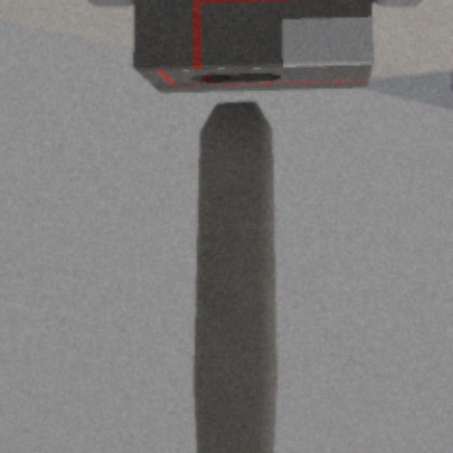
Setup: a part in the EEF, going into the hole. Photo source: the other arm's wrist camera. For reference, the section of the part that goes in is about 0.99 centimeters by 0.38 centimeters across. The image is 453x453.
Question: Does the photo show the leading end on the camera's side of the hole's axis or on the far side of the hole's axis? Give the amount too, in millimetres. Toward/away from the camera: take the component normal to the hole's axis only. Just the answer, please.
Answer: Far side, 2.0 mm
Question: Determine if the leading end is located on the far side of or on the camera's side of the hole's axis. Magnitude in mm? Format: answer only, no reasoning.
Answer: Far side, 2.0 mm
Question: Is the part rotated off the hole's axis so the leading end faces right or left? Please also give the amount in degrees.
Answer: Right, 0.6 deg
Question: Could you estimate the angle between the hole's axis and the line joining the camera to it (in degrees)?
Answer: 79.6 deg
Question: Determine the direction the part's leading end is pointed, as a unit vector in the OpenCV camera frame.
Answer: [-0.03, -0.86, 0.50]
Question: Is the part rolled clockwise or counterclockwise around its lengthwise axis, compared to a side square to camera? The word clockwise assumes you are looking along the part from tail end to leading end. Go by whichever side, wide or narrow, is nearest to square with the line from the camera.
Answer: Counterclockwise
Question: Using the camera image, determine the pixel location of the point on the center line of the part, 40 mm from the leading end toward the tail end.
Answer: (235,410)
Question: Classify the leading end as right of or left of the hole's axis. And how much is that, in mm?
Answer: Left, 0.1 mm
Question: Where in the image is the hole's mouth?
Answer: (236,78)
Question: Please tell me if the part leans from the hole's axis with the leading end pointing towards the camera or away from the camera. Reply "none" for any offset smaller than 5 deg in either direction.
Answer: Away
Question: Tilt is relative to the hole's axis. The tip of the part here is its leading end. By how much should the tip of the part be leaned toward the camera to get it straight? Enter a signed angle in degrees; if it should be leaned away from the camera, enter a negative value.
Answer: 19.5°
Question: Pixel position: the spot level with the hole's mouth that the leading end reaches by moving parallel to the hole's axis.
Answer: (236,80)
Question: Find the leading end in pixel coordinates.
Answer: (236,105)
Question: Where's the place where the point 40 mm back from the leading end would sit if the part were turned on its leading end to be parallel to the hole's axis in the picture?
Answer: (238,411)
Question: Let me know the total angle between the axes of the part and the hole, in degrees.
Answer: 19.5 deg
